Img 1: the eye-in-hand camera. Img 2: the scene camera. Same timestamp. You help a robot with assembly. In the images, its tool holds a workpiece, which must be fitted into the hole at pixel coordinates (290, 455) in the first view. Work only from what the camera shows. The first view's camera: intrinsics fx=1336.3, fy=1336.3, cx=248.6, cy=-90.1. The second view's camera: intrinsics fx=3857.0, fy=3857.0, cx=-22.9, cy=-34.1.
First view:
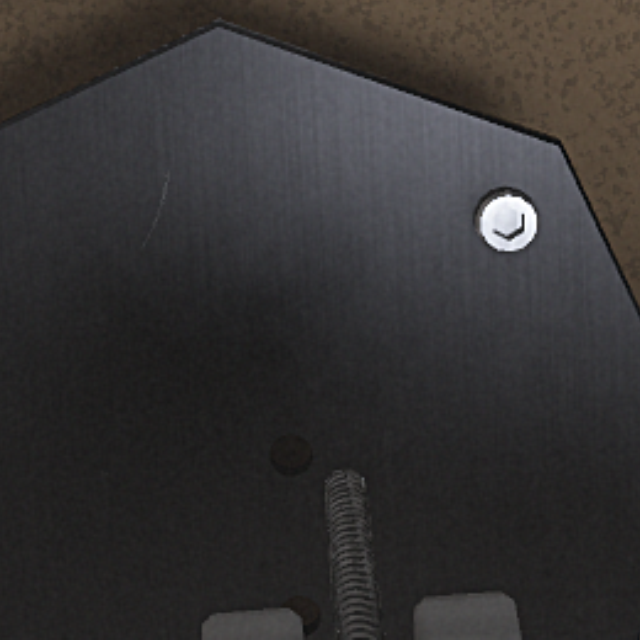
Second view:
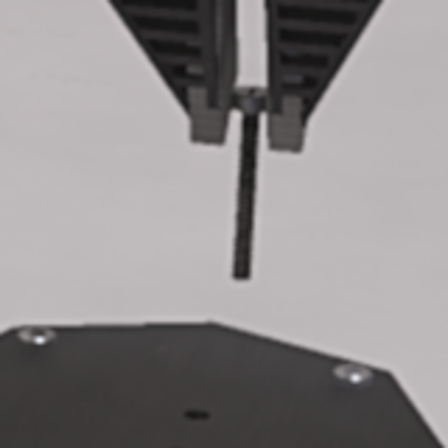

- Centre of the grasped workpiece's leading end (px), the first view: [345, 487]
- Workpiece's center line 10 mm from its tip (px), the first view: [353, 568]
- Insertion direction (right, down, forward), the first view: [0.02, -0.08, 1.00]
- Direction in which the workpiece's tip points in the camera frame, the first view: [0.02, -0.08, 1.00]
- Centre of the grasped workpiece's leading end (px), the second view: [241, 278]
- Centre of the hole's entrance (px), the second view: [196, 415]
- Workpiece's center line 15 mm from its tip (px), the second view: [247, 175]
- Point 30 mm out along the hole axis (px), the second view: [208, 208]
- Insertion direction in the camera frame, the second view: [-0.04, 0.96, 0.27]
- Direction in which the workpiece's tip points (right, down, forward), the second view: [-0.04, 0.96, 0.27]
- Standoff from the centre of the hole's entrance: 1.82 cm
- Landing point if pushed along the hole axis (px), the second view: [234, 401]
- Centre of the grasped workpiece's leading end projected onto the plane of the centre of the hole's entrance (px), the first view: [334, 376]
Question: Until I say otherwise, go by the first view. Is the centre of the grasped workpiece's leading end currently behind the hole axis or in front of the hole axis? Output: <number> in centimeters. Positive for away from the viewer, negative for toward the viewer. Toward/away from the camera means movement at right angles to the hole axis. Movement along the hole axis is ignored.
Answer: -0.67
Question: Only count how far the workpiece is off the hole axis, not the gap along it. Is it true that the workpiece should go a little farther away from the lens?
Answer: Yes
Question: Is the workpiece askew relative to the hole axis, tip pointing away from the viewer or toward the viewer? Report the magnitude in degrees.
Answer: 0 deg
